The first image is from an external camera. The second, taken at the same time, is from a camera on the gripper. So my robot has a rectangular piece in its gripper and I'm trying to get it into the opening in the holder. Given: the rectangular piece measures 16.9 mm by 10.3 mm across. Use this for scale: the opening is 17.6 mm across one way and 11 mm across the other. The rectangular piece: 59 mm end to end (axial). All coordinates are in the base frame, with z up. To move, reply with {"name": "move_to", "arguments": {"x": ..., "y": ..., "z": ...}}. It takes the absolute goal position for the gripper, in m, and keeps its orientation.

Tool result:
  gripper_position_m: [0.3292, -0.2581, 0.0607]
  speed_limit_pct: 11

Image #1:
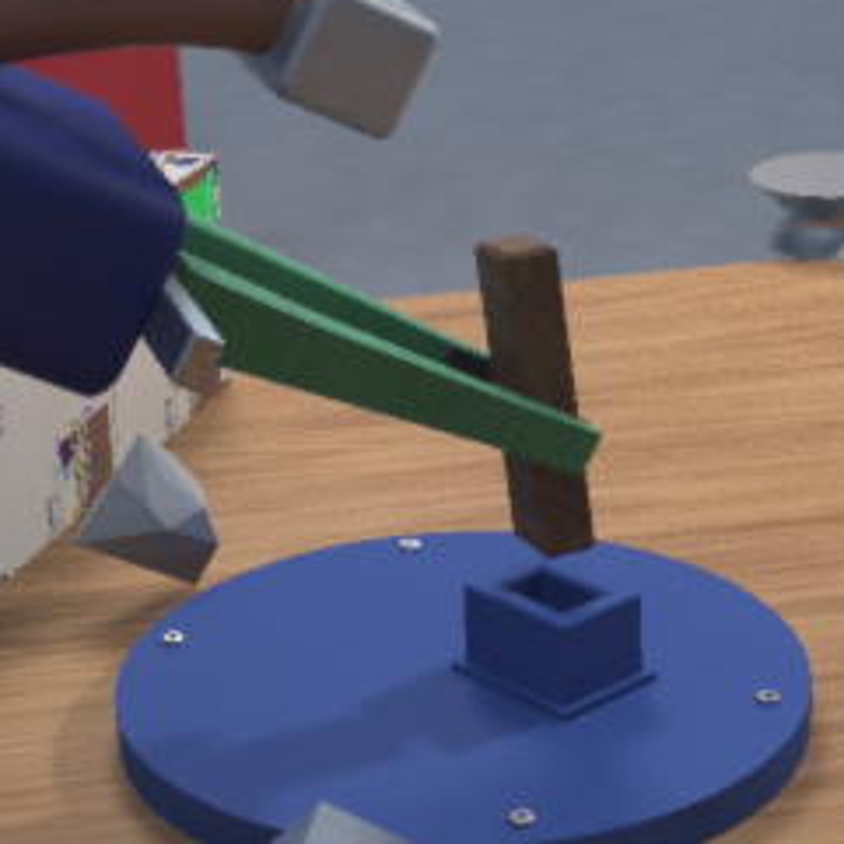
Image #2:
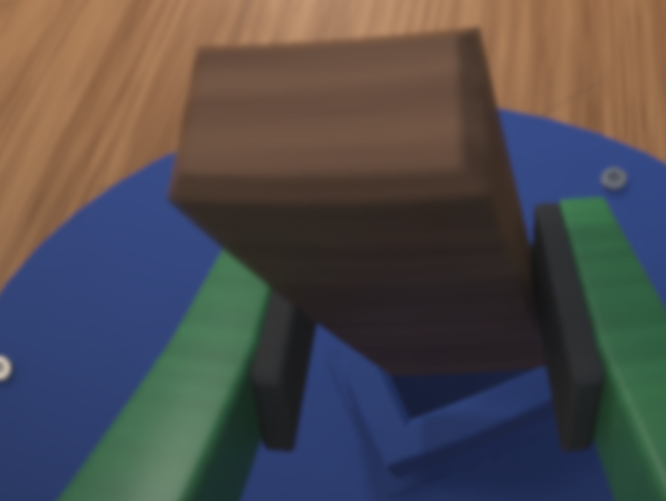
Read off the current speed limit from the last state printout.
11%
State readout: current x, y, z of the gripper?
[0.3292, -0.2581, 0.0607]
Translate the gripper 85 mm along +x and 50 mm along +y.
{"name": "move_to", "arguments": {"x": 0.4142, "y": -0.2081, "z": 0.0607}}
